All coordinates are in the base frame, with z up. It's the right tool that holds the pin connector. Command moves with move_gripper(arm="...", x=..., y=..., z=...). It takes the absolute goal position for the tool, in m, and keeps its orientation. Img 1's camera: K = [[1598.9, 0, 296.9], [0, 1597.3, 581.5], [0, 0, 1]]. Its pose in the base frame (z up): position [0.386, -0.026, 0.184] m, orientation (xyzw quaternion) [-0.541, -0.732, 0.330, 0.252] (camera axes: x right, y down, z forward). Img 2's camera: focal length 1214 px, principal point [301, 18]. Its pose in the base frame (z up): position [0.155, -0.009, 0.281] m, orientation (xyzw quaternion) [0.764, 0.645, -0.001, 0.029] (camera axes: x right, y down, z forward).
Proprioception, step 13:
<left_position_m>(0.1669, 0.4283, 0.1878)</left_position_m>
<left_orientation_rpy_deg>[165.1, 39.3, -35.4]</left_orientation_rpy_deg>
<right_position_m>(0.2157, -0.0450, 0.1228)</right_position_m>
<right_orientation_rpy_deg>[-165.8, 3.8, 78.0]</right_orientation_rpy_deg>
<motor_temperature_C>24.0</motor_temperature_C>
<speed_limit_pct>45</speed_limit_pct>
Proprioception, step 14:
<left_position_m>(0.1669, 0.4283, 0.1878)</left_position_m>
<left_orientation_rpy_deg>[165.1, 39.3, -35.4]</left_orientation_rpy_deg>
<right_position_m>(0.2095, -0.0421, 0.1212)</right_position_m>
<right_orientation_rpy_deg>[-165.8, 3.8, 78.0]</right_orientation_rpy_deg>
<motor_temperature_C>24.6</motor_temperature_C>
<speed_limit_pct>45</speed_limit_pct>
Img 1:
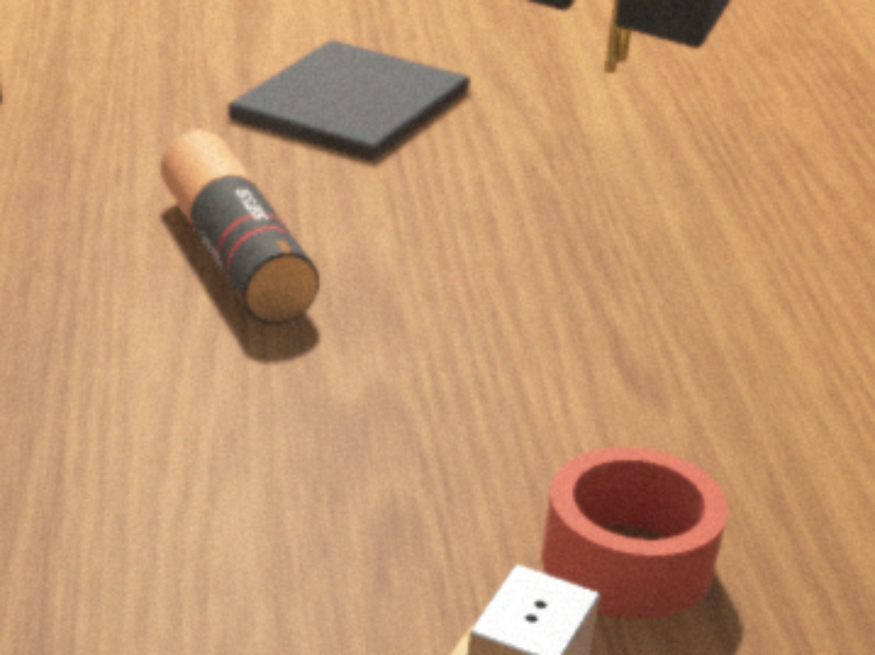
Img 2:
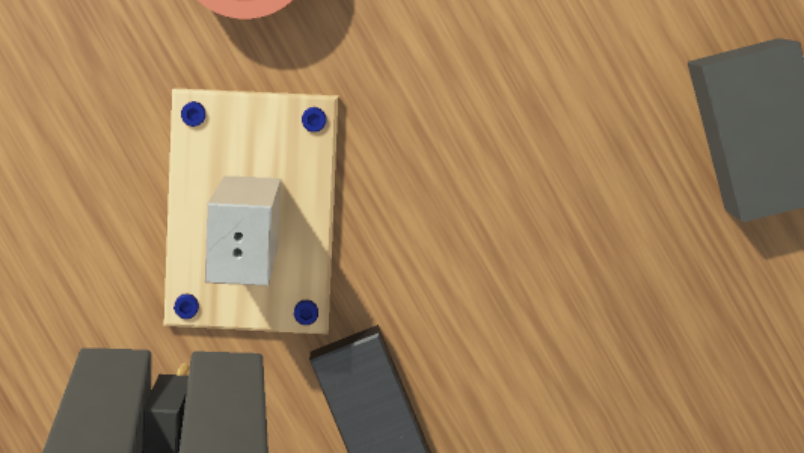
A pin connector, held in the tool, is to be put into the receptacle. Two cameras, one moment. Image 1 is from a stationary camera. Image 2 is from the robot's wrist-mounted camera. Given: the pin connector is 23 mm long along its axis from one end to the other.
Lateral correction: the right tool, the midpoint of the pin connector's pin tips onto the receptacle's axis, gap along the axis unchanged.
move_gripper(arm="right", x=0.2093, y=-0.0419, z=0.1212)

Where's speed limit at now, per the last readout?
45%
